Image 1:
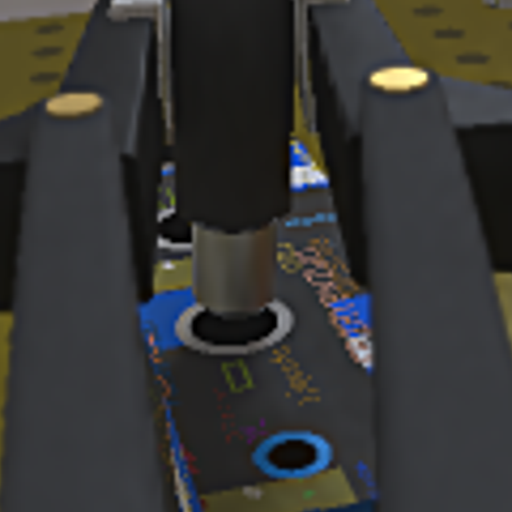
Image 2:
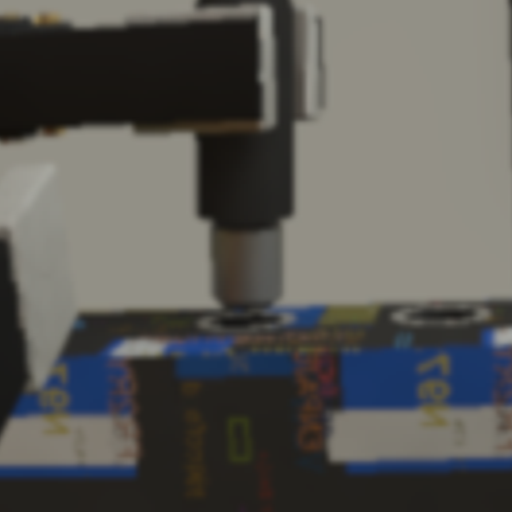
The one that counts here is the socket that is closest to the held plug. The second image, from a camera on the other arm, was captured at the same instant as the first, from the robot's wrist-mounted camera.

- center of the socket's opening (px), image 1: [234, 323]
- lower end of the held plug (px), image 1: [235, 304]
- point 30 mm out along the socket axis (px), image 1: [214, 109]
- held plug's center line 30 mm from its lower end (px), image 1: [232, 82]
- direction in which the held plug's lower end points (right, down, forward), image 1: [0.00, 0.97, 0.25]
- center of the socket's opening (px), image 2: [246, 320]
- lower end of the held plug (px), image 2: [247, 305]
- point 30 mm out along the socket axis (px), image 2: [234, 122]
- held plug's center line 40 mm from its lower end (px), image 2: [244, 39]
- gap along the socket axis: 2 mm
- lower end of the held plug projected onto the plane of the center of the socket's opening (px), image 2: [248, 321]
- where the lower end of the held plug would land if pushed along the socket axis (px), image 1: [237, 321]

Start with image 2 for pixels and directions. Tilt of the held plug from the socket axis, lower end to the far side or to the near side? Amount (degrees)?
far side, 5 deg

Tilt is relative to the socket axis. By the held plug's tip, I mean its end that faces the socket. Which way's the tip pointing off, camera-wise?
Away from the camera.

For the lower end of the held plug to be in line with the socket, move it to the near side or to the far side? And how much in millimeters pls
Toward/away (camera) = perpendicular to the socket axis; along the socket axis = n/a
far side, 1 mm
